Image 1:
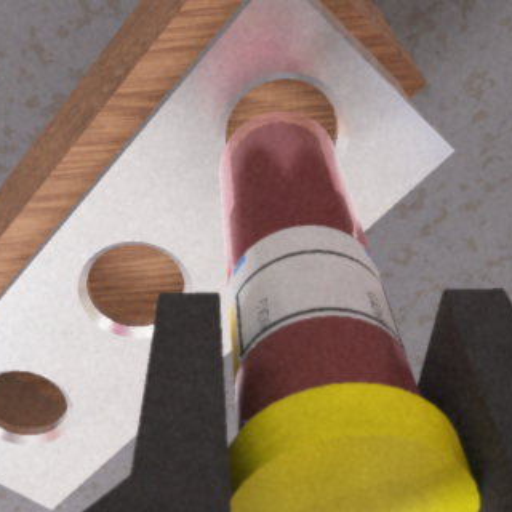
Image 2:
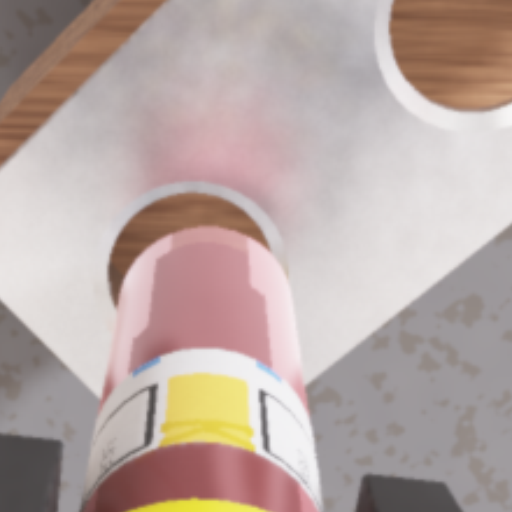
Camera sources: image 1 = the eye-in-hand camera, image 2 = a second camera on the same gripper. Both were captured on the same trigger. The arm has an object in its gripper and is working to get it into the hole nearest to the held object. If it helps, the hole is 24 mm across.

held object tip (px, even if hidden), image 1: (277, 166)
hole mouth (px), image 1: (282, 139)
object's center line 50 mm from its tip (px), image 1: (307, 313)
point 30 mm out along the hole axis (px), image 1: (297, 207)
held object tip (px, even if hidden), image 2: (204, 309)
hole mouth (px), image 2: (189, 279)
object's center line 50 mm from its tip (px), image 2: (200, 474)
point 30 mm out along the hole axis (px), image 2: (185, 357)
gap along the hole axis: 12.6 mm
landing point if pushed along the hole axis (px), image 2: (204, 279)
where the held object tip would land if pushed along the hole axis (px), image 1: (272, 140)
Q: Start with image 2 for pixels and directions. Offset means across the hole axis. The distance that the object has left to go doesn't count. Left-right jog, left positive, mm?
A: 2.2 mm
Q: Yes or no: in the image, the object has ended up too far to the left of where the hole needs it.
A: No
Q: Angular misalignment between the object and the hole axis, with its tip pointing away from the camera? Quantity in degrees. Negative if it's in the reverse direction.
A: 0
